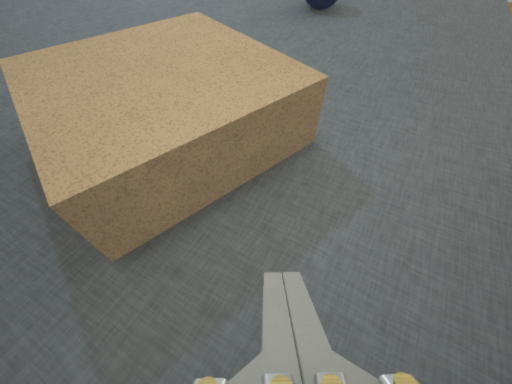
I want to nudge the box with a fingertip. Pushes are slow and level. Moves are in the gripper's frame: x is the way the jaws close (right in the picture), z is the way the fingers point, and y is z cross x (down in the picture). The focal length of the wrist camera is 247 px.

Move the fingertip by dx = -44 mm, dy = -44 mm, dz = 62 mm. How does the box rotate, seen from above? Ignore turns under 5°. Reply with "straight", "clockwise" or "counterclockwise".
straight

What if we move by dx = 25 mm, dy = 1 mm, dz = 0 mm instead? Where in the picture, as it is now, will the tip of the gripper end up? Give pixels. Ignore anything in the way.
[346, 286]

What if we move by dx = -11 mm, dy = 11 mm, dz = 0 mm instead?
[252, 310]

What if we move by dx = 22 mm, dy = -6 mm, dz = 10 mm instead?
[332, 256]
